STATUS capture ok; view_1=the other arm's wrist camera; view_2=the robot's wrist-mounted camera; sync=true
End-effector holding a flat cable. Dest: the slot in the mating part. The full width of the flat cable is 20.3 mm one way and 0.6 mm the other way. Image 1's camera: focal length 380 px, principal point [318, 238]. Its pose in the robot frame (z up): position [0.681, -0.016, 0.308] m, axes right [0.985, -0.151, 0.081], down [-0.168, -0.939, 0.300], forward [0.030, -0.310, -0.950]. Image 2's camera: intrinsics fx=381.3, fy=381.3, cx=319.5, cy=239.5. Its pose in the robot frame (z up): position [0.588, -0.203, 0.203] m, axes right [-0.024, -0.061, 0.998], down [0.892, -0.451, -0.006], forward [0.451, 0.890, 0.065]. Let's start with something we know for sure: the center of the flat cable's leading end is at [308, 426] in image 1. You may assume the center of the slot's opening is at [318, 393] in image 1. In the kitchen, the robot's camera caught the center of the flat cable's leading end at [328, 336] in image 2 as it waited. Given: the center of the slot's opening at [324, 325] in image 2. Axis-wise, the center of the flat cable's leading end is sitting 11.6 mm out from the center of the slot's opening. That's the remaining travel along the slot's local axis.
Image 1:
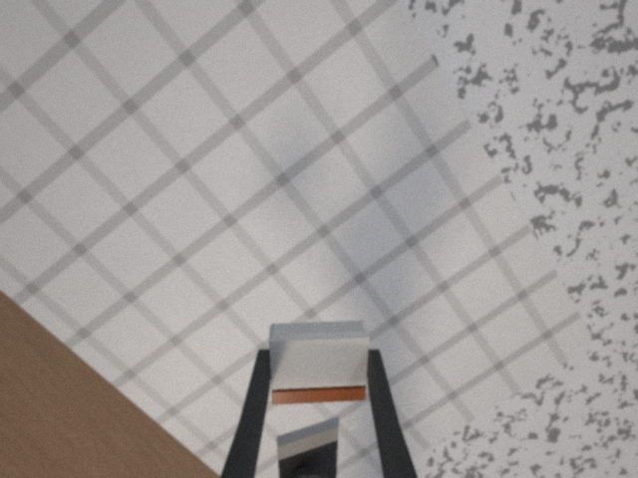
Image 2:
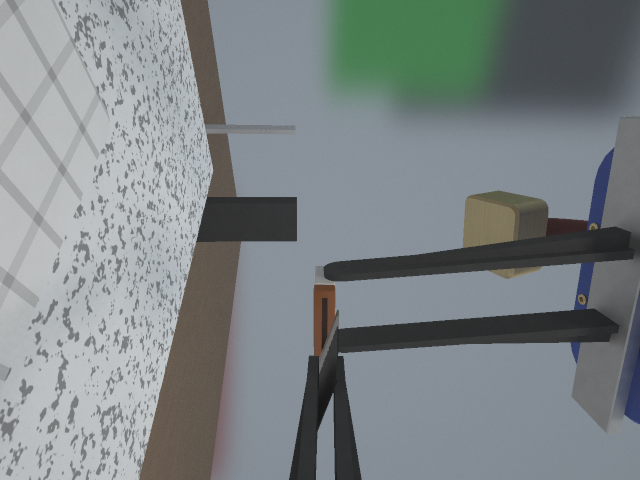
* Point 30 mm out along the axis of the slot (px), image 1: [318, 463]
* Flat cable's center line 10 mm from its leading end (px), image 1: [308, 449]
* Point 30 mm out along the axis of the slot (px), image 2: [323, 381]
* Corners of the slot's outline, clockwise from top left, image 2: [321, 298], [327, 298], [326, 351], [321, 351]
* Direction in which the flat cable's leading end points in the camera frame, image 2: [0.05, -0.31, 0.95]
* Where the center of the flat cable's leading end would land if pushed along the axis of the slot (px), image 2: [328, 318]
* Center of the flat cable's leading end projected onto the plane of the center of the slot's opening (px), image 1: [308, 398]
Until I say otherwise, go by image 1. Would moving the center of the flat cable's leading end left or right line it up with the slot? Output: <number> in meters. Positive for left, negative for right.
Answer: -0.003
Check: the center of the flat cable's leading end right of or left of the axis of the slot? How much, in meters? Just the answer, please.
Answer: 0.003 m left
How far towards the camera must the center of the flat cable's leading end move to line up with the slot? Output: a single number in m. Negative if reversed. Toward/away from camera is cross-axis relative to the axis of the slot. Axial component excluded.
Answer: -0.002
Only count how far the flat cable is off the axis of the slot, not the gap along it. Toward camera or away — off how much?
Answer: 2 mm toward the camera.
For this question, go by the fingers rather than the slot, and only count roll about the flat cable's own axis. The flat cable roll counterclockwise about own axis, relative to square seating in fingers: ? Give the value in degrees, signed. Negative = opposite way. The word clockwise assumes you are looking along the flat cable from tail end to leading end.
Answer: -17
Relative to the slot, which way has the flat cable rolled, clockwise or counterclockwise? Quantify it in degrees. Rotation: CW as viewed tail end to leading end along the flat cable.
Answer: 17 deg clockwise
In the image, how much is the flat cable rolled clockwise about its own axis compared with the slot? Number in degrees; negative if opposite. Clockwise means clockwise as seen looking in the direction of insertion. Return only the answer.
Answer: 17
